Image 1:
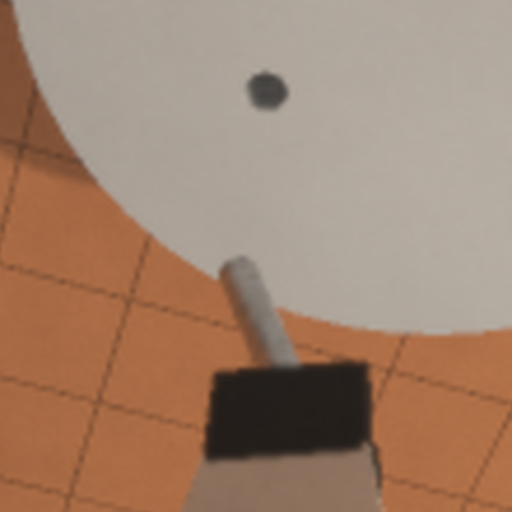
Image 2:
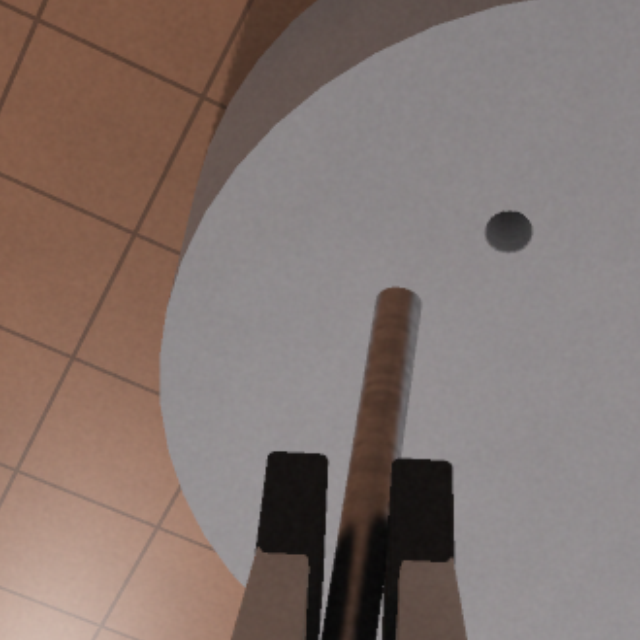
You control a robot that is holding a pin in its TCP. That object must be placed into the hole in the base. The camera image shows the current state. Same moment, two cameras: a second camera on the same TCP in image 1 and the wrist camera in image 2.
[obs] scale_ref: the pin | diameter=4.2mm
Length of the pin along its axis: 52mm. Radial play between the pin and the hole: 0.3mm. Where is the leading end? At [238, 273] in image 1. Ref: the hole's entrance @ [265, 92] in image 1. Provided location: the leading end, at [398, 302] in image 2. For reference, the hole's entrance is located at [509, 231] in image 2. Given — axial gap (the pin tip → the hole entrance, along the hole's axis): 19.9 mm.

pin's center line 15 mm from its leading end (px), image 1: [275, 360]
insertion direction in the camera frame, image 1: [0.02, -0.54, 0.84]
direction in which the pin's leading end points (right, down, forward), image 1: [-0.28, -0.56, 0.78]
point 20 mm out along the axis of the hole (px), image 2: [518, 341]
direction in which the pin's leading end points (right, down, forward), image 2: [0.12, -0.76, 0.64]
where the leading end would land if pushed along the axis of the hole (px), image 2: [401, 196]
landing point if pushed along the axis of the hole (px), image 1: [249, 179]
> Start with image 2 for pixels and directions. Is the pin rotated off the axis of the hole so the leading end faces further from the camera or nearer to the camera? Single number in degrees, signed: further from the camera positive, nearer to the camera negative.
-16.9
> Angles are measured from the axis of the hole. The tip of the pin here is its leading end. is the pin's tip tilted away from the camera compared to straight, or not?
no
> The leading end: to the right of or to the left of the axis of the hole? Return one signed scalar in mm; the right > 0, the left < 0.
-11
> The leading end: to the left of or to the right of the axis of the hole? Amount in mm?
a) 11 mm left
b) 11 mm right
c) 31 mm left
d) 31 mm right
a
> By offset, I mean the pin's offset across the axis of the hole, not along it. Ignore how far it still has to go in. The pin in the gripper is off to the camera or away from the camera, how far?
To the camera, 4 mm.
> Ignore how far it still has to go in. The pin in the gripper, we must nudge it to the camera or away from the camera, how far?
Away from the camera, 4 mm.
